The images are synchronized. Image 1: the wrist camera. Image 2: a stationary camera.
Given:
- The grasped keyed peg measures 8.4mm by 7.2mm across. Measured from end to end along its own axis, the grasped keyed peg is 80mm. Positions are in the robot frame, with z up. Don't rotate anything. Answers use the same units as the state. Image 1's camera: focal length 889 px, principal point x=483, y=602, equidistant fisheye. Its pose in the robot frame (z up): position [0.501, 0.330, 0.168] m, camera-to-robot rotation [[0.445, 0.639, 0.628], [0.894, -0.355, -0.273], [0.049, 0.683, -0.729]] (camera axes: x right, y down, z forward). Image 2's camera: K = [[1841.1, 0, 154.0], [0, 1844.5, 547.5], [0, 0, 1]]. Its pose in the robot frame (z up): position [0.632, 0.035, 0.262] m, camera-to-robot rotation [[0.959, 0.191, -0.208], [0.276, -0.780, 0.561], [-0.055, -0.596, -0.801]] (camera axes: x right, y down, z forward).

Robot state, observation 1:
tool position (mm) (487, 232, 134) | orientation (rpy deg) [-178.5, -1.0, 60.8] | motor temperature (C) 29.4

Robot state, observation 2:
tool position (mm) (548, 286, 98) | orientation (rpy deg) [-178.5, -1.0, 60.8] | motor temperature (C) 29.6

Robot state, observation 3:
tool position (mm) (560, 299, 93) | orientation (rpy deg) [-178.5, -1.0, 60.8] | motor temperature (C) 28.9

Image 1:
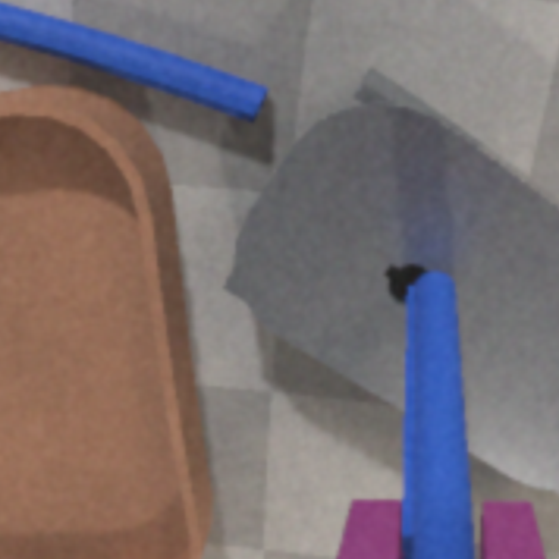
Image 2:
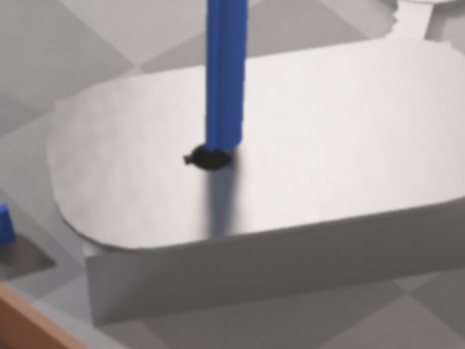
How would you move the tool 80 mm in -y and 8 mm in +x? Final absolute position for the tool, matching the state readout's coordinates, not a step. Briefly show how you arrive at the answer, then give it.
Now at (560, 299, 93)
Move by (8, -80, 0)
x: 560 + 8 = 568
y: 299 - 80 = 219
z: 93 + 0 = 93
=> (568, 219, 93)
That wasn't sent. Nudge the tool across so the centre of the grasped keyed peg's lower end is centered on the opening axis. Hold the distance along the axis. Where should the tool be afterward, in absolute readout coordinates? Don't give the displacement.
(558, 295, 93)
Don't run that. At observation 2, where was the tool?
(548, 286, 98)
